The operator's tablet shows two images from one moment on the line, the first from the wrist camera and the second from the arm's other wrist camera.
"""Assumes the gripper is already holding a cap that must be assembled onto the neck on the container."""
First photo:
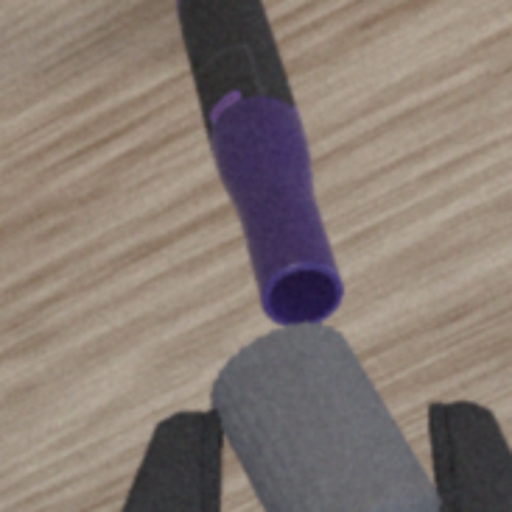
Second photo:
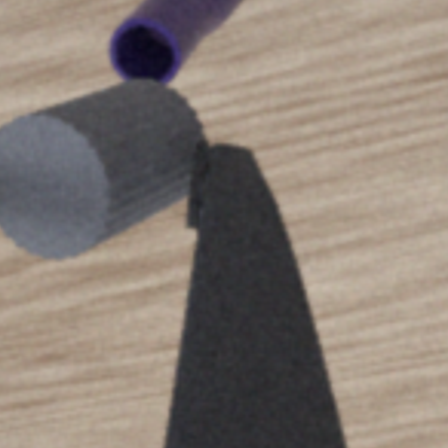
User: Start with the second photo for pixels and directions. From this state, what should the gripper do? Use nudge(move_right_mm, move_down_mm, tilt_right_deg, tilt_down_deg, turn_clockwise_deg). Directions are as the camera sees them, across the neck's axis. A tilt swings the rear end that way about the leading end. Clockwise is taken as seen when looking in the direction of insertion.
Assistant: nudge(-6.1, -6.0, 13, 10, 0)
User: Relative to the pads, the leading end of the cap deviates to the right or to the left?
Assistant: Right
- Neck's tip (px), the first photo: [303, 297]
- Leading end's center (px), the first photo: [280, 376]
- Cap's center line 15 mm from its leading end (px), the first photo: [331, 468]
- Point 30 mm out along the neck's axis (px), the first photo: [348, 454]
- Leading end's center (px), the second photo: [148, 143]
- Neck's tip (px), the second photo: [144, 54]
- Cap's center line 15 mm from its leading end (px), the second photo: [93, 167]
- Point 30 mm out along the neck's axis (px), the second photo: [82, 128]
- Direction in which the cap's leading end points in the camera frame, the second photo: [0.40, -0.26, 0.88]
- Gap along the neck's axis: 20 mm
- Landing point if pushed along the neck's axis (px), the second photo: [183, 93]
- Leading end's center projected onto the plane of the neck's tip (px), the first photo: [253, 272]
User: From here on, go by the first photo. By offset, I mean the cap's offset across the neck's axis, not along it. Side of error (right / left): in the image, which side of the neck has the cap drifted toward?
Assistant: Left
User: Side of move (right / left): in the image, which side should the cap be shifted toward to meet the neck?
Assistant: Right
